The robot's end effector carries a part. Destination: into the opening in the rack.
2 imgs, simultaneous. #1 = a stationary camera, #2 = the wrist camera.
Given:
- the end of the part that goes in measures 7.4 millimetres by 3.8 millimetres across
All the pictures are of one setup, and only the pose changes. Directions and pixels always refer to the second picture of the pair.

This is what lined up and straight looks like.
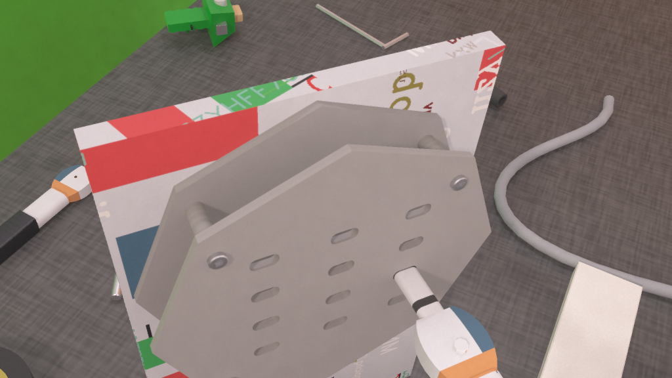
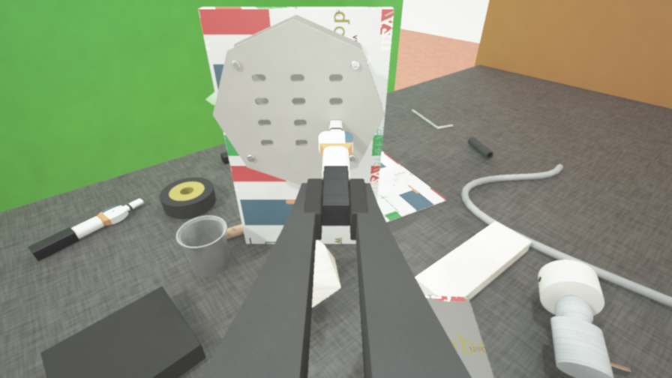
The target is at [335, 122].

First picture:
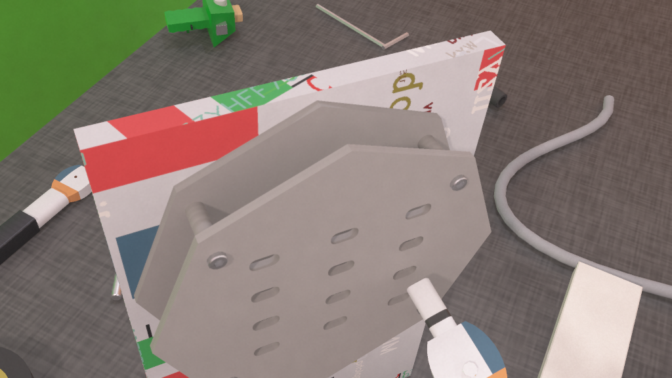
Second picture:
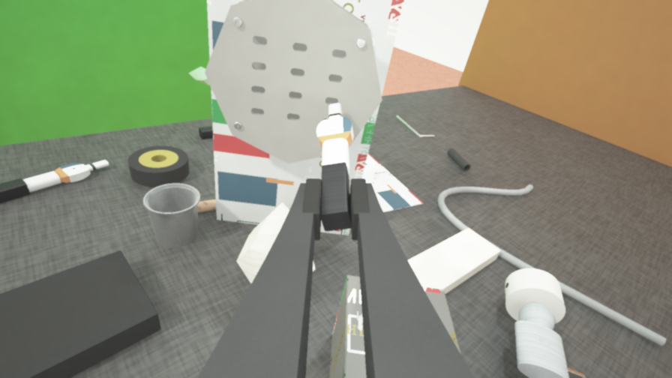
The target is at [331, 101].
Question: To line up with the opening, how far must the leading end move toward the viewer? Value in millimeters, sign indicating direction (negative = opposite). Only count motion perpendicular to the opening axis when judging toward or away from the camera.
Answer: +2
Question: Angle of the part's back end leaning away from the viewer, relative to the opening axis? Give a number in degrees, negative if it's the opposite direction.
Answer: +10.0
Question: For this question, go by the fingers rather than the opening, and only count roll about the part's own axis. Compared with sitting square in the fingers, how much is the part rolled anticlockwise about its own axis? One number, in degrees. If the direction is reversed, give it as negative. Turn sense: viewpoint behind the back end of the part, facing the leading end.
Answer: +10.5
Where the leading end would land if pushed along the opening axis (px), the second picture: [334, 103]

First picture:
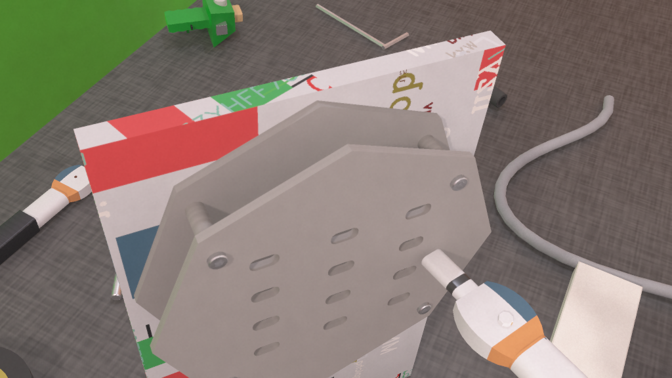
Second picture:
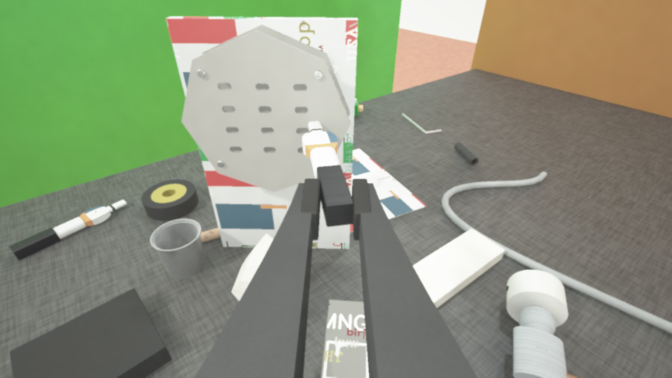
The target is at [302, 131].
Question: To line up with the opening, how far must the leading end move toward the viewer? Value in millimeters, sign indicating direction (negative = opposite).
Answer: -7
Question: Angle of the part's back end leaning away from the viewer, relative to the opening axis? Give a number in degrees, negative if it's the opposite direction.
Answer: -2.8
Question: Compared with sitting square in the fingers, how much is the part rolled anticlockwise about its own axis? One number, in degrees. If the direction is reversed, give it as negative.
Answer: 0.0
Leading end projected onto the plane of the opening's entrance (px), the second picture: [314, 123]
